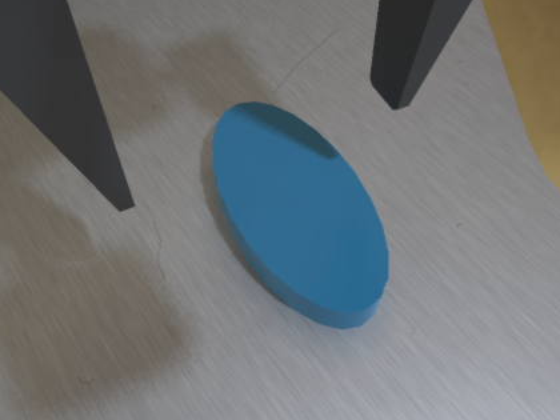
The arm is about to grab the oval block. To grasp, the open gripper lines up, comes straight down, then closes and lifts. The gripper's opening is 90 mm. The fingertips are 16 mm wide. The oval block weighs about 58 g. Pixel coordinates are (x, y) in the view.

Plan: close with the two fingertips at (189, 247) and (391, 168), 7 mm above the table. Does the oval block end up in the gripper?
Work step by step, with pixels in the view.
Way in: clear.
The fingers overlap it by 7 mm from their tips.
Width at the pads: 52 mm
Once gripped, the pads press on it head-on.
Weight: about 58 g
Center of mass: (293, 205), 1 mm horizontally from the middle of where it's gripped
The pads can hold that.
Answer: Yes.
